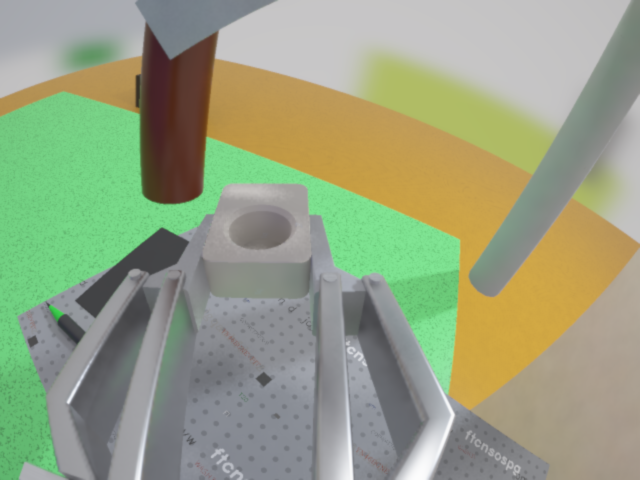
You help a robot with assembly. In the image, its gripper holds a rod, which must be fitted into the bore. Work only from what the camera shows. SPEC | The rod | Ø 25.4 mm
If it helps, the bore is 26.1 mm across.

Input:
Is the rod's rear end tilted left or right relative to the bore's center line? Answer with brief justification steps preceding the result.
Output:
Tip at (172, 188)
30 mm back along its center line: (173, 114)
If it were straight, that would be at (160, 116)
The difference has a component of 13.8 px right
At about 2.73 px/mm, that's 13.8 / 2.73 = 5.1 mm
Its rear end leans asin(5.1 / 30) = 10° that way, so its tip points left
Answer: right
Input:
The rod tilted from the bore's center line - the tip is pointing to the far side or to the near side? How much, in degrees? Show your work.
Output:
Tip at (172, 188)
30 mm back along its center line: (173, 114)
If it were straight, that would be at (160, 116)
The difference has a component of 0.8 px to the far side
At about 0.84 px/mm, that's 0.8 / 0.84 = 1.0 mm
Its rear end leans asin(1.0 / 30) = 2° that way, so its tip points to the near side
Answer: near side, 2 degrees
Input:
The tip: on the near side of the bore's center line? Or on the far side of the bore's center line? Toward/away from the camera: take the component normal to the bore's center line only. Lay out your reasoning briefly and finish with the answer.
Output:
Tip at (172, 188), bore at (259, 225)
Gap along the axis ≈ 16.4 mm
Pushed straight in, it lands at (179, 221)
Its miss has a component of 16.6 px to the far side
Scale that way ≈ 1.42 px/mm
Offset = 16.6 / 1.42 = 11.7 mm
Answer: far side
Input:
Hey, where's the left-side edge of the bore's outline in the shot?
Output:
(228, 230)
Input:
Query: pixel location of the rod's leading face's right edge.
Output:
(203, 188)
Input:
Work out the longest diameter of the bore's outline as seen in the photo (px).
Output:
64 px
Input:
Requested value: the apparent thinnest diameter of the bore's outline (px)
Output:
39 px
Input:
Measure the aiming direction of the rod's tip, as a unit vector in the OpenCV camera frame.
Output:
[-0.21, 0.80, 0.56]
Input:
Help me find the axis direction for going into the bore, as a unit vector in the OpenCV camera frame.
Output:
[-0.06, 0.77, 0.64]
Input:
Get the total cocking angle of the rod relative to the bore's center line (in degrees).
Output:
10 degrees
